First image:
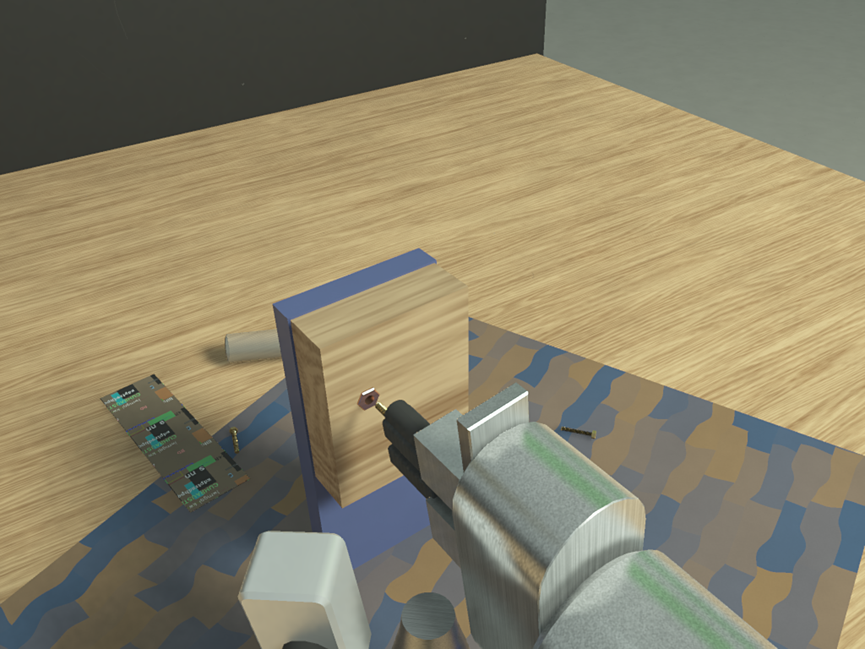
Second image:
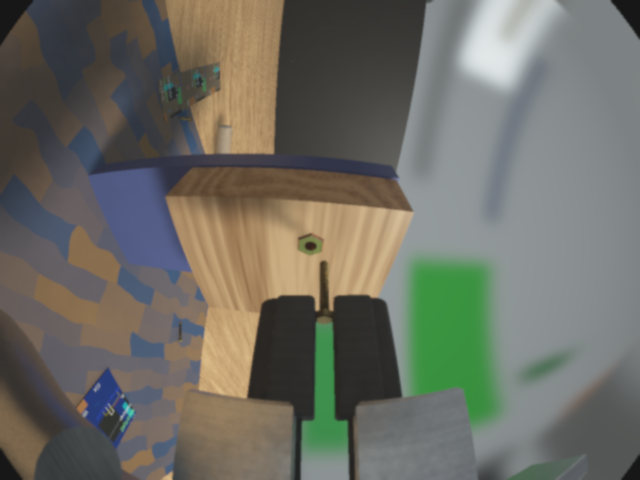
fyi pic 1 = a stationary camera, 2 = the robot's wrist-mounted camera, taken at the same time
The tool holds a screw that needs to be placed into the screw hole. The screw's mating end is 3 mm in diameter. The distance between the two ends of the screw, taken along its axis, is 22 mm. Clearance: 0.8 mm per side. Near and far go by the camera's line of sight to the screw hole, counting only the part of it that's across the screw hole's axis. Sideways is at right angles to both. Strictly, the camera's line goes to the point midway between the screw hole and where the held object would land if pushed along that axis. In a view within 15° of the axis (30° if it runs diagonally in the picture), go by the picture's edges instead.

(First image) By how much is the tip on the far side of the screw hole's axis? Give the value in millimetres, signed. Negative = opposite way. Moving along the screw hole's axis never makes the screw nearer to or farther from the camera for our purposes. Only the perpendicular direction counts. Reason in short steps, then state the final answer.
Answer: The first image: tip at (377, 405), screw hole at (369, 400)
The second image: tip at (324, 263), screw hole at (310, 246)
Let g be the gap along the axis, d the offset away from the first image's camera, and s the offset downward in the first image
s ≈ -0.9 mm
In the first image it looks 3.8 mm out along the axis: 0.75 g + 0.67 d = 3.8
In the second image it looks 4.8 mm across the axis (right is positive): -0.88 d - 0.47 s = 4.8
Solving: g = 9.5 mm, d = -5.0 mm
So: -5.0
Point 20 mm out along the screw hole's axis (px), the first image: (396, 426)
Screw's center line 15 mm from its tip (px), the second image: (324, 300)
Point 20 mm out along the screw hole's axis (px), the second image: (308, 290)
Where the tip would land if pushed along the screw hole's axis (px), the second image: (323, 243)
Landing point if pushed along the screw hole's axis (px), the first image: (365, 392)
